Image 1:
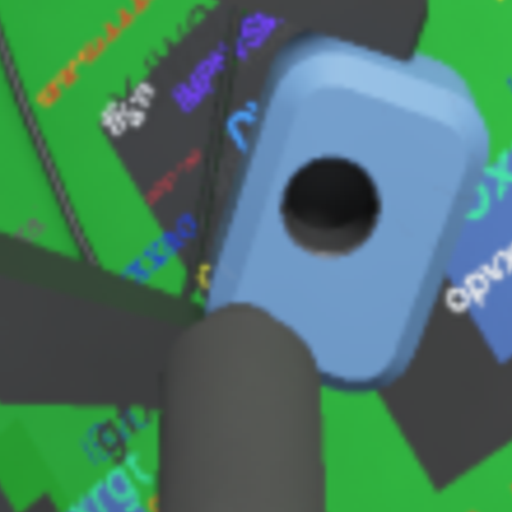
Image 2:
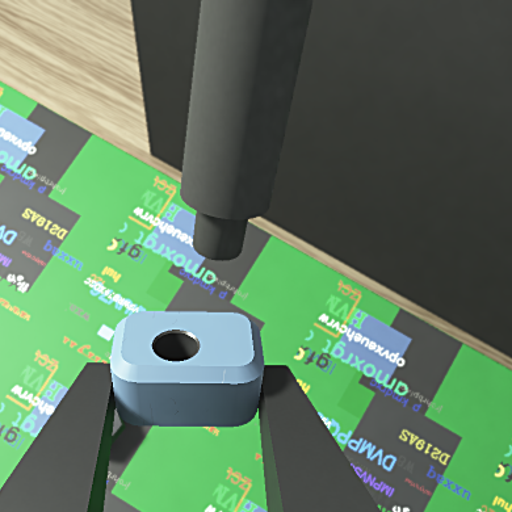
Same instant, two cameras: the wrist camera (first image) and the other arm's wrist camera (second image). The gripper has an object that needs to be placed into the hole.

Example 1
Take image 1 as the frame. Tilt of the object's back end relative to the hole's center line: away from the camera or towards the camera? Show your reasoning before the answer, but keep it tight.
If it were straight, the object would be seen about 20° from end-on
It's seen about 25° from end-on
Its back end leans 25 - 20 = 5° away from the camera, so its leading end points towards the camera
Final answer: away

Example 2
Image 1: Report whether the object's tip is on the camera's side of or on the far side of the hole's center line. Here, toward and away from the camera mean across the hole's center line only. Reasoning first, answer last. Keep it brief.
Image 1: leading end at [240, 343], hole at [330, 207]
Image 2: leading end at [216, 248], hole at [176, 345]
Let g be the gap along the axis, d the offset away from image 1's camera, and s the offset to the right in image 1
s ≈ -9.3 mm
In image 1 it looks 9.9 mm out along the axis: 0.27 g + 0.96 d + 0.09 s = 9.9
In image 2 it looks 15.4 mm out along the axis: 0.75 g + 0.24 d + 0.61 s = 15.4
Solving: g = 26.9 mm, d = 3.6 mm
Final answer: far side

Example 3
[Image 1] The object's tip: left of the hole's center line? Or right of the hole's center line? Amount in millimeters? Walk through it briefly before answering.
Leading end at [240, 343], hole at [330, 207]
Gap along the axis ≈ 26.8 mm
Pushed straight in, it lands at [240, 250]
Its miss has a component of 93.1 px left
Scale that way ≈ 10.07 px/mm
Offset = 93.1 / 10.07 = 9.2 mm
Final answer: 9.2 mm left
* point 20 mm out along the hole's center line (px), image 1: [339, 270]
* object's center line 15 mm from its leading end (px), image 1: [240, 424]
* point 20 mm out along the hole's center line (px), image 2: [175, 260]
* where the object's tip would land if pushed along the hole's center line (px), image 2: [209, 369]
